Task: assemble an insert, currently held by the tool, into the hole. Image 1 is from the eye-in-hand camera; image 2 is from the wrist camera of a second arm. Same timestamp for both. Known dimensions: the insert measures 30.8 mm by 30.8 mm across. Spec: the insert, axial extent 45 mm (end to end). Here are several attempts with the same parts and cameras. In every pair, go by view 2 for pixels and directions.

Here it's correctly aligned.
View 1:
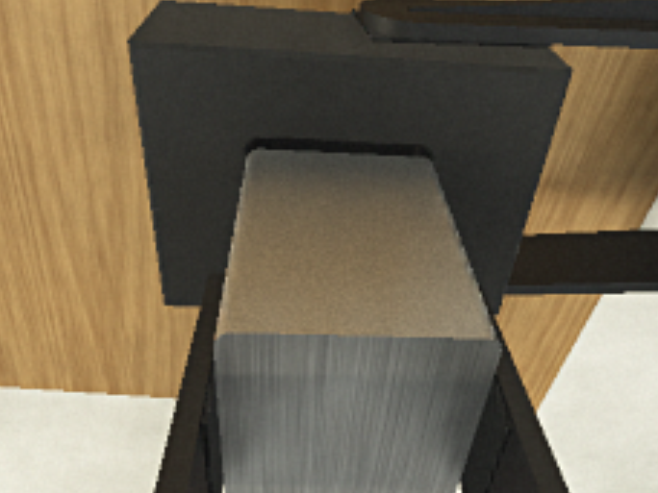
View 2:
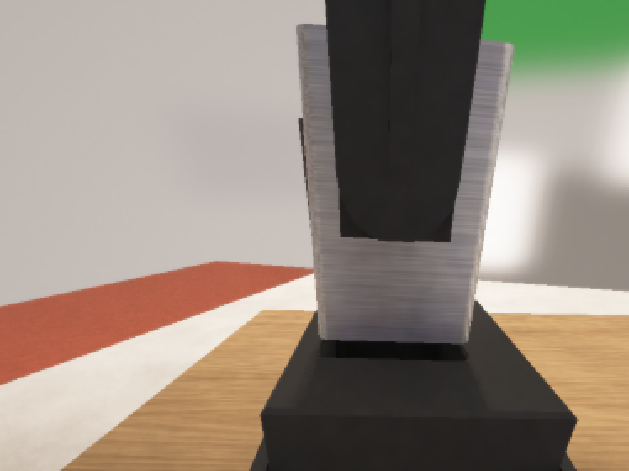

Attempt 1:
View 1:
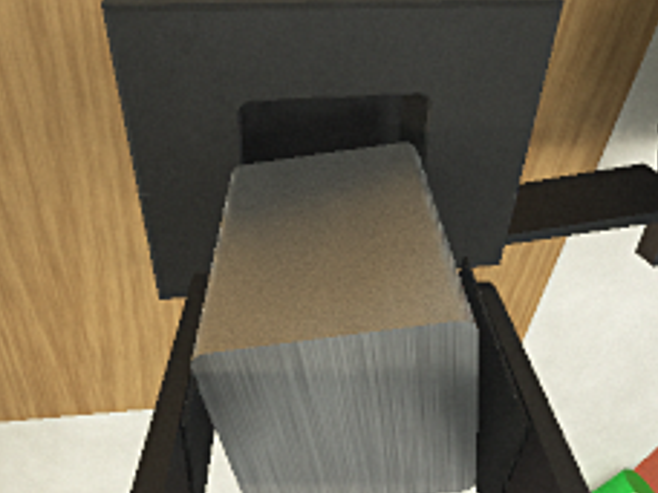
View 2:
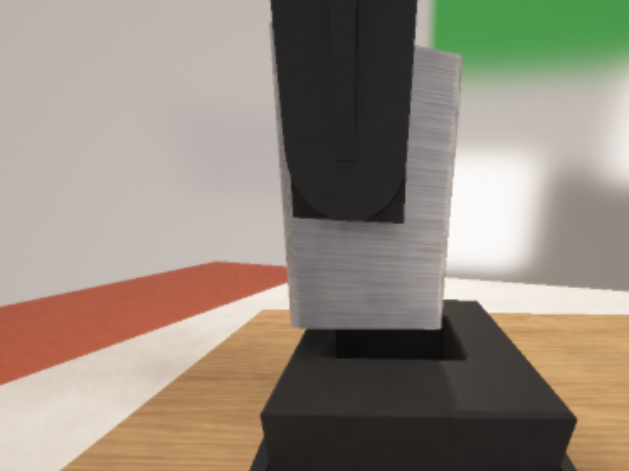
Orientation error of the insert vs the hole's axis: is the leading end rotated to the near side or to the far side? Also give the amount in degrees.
10 degrees to the near side
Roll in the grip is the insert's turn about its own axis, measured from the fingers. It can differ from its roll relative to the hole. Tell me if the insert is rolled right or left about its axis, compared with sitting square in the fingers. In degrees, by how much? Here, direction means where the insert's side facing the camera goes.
12 degrees right
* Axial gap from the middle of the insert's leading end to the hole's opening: 3 mm

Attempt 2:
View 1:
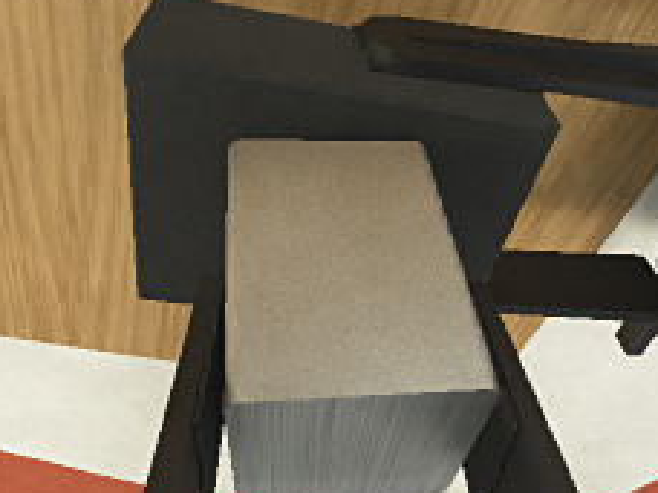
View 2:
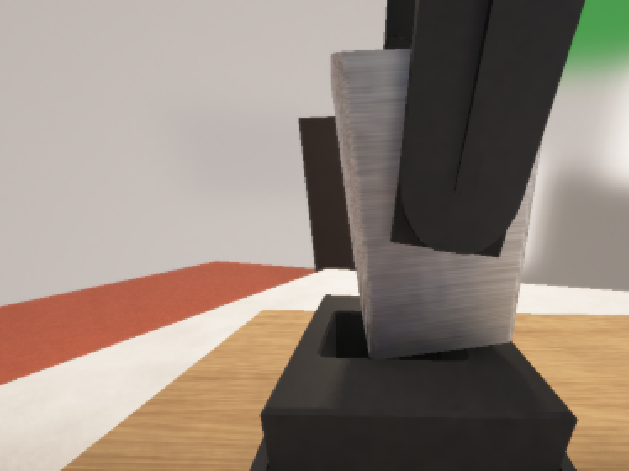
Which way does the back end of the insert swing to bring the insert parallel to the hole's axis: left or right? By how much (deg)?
6 degrees right
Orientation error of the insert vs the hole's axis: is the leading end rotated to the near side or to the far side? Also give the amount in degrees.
7 degrees to the far side
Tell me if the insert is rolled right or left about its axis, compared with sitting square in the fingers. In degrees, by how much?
0 degrees
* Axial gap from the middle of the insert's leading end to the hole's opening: 3 mm

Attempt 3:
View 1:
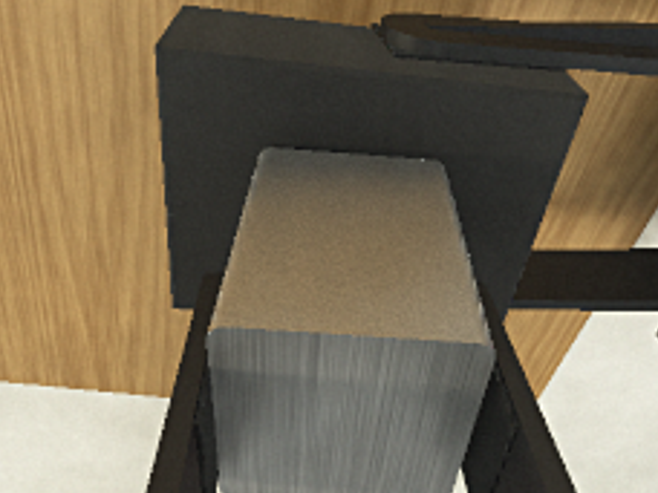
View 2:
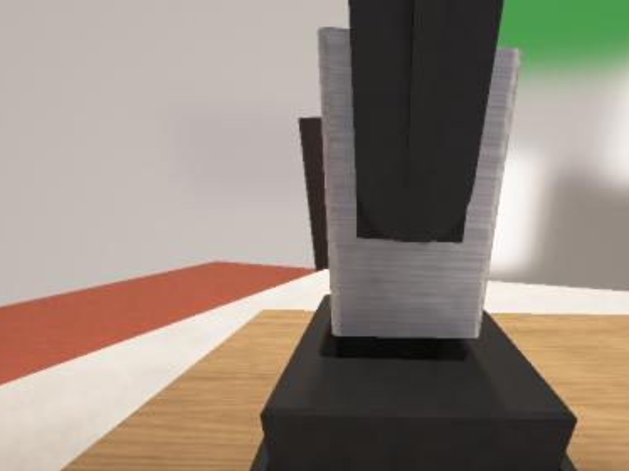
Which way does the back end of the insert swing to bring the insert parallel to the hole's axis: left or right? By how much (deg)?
0 degrees
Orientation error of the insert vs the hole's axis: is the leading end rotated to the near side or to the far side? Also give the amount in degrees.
4 degrees to the near side
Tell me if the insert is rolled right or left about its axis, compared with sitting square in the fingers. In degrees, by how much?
0 degrees
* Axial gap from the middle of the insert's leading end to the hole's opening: 3 mm
